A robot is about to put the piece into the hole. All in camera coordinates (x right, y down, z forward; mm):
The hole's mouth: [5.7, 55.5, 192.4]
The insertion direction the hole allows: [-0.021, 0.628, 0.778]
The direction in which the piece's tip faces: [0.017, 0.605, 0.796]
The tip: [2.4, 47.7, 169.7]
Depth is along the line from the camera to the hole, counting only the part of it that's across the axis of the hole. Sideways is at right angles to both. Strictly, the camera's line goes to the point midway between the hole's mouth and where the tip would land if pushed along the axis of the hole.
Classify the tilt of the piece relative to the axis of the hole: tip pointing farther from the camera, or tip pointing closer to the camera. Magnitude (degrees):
farther, 2°

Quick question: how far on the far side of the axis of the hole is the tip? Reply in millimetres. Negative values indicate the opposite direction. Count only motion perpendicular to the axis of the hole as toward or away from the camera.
-8.6

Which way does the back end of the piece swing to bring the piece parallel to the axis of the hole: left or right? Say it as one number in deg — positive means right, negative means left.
2

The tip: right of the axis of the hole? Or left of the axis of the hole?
left
